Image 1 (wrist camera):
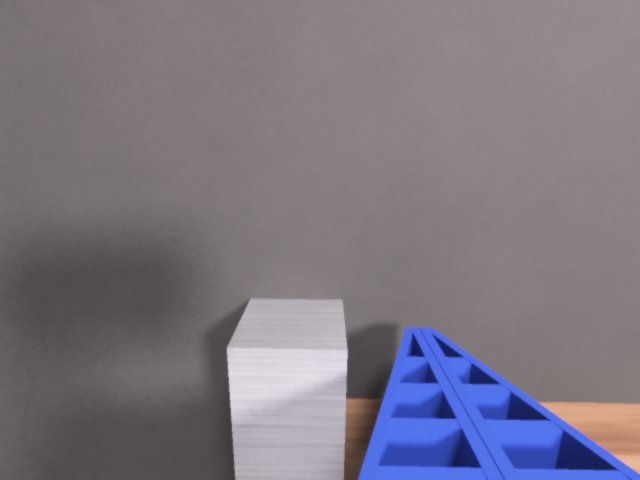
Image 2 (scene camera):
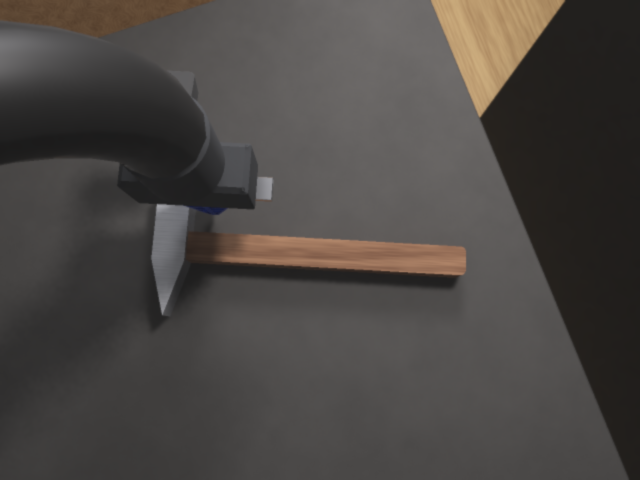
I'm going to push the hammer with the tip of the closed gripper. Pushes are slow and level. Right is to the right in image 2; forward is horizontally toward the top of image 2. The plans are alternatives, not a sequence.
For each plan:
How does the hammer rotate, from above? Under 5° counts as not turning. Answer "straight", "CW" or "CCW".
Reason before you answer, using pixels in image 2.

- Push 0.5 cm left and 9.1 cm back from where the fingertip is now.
Center of mass: (193, 243)
Path: (215, 206) to (206, 306)
Looking along the push, its line passes 1.7 cm left of the center of mass.
Pushing on the left turns it clockwise.
Answer: CW

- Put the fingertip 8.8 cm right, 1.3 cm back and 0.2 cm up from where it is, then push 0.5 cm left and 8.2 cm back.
Center of mass: (193, 243)
Path: (312, 220) to (307, 311)
Looking along the push, its line passes 10.6 cm left of the center of mass.
Pushing on the left turns it clockwise.
Answer: CW

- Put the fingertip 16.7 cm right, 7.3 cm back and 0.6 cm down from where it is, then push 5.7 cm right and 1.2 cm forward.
Center of mass: (193, 243)
Path: (399, 287) to (462, 273)
Looking along the push, its line passes 7.7 cm right of the center of mass.
The fingertip meets that side 75° from head-on, so it slides along it, and the force ends up near the center of mass.
Answer: straight

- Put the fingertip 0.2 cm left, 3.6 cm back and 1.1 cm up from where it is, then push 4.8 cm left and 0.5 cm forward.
Center of mass: (193, 243)
Path: (210, 243) to (155, 237)
The line of the push goes through the center of mass.
That leaves almost no lever to turn it.
Answer: straight
